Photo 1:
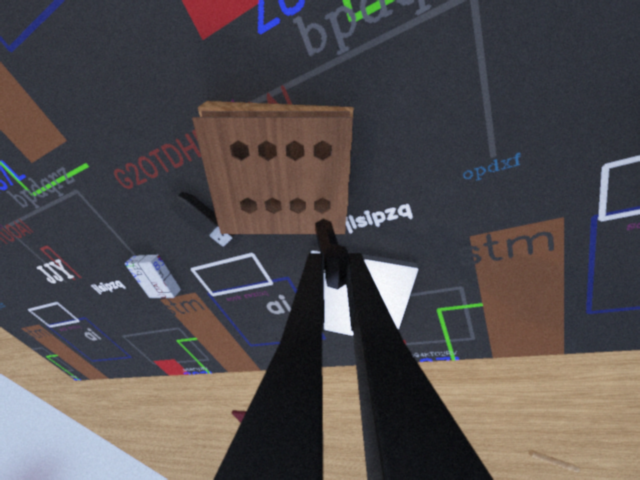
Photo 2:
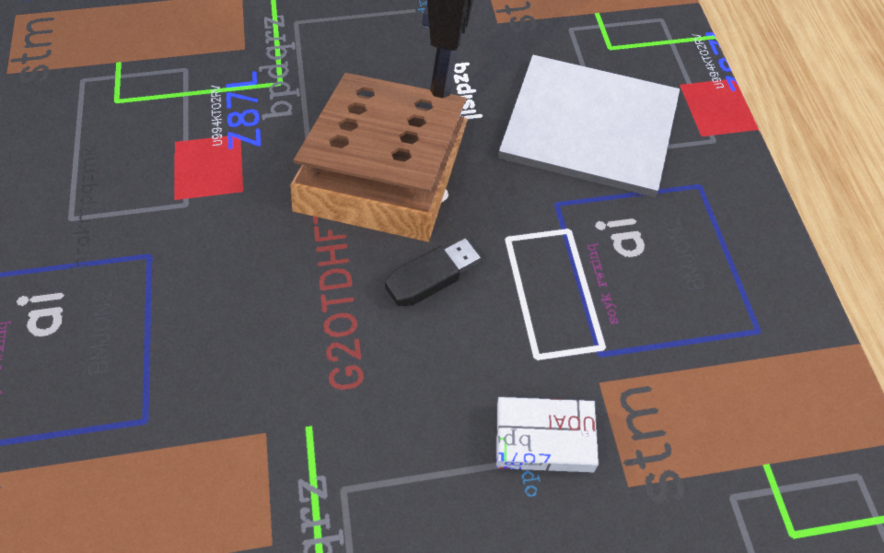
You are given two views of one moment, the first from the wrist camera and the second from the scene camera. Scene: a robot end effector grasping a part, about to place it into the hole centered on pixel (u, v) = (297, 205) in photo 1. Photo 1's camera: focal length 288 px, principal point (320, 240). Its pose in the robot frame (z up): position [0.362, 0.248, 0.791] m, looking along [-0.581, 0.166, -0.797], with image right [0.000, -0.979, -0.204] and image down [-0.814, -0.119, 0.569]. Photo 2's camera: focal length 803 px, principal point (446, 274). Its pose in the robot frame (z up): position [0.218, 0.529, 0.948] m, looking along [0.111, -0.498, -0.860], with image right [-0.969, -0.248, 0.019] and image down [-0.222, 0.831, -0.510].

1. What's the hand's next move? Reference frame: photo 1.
Tilt the part's rear end 9 deg left and 3 deg to the near side, pivoting on its tip. Move the part 13.7 mm left and 6.3 mm to the near side. Then push it straight in.
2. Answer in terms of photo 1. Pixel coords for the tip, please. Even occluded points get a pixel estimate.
(323, 225)
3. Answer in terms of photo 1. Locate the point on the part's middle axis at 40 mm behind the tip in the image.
(338, 281)
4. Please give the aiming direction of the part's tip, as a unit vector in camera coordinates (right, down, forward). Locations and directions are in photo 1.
[-0.15, -0.62, 0.77]
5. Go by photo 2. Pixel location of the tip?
(439, 94)
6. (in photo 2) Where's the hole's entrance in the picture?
(416, 120)
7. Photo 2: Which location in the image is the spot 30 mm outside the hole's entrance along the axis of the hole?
(419, 65)
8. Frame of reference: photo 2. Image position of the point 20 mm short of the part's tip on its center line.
(446, 54)
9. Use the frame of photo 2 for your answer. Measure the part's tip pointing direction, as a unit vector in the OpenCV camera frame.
[-0.16, 0.75, 0.64]
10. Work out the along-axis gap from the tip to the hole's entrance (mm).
7.8 mm
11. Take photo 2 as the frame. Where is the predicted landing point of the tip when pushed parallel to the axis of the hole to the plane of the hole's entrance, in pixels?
(438, 107)
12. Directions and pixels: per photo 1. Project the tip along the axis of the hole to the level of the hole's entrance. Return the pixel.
(322, 217)
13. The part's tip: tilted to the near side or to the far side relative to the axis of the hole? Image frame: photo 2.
Near side
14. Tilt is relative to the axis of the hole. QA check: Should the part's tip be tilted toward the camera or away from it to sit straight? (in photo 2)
The tip should be tilted 8° away from the camera.
